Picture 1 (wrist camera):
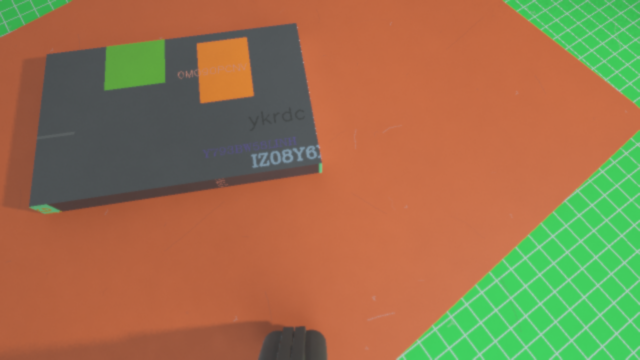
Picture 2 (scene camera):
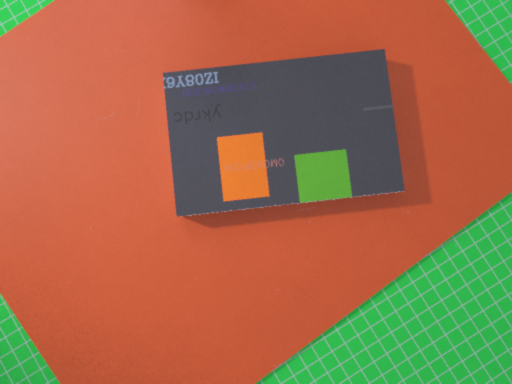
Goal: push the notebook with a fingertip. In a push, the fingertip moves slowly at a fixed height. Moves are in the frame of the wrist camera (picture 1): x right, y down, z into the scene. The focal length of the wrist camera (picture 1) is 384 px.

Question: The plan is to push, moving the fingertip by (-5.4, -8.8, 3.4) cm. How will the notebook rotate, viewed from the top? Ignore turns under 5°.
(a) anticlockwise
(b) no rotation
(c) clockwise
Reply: b
